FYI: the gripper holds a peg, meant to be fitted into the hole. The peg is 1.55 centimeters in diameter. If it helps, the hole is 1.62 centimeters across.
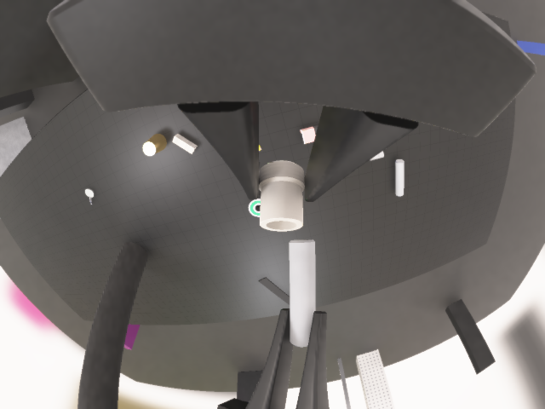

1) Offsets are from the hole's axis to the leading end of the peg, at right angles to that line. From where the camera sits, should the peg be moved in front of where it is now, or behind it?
in front

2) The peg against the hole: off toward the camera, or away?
away

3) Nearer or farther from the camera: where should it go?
nearer

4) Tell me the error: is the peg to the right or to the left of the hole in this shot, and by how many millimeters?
To the right, 11.3 millimeters

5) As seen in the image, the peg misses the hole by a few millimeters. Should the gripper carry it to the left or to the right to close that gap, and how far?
To the left, 11.3 mm

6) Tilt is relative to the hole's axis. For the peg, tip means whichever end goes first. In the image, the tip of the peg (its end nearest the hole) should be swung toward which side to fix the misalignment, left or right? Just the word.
right

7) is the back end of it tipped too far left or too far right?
right

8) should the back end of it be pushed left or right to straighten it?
left

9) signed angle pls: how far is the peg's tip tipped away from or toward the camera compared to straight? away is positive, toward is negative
-15°

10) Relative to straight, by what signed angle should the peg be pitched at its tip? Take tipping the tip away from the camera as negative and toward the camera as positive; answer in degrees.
-15°
